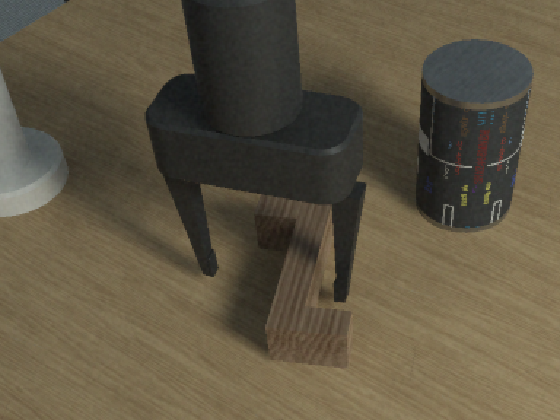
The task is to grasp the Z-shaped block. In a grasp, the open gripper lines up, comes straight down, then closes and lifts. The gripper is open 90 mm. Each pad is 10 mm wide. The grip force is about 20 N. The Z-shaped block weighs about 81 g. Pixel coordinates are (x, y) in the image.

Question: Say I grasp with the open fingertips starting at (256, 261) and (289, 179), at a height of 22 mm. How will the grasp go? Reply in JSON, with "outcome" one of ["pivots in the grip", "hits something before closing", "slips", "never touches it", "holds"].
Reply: {"outcome": "holds"}
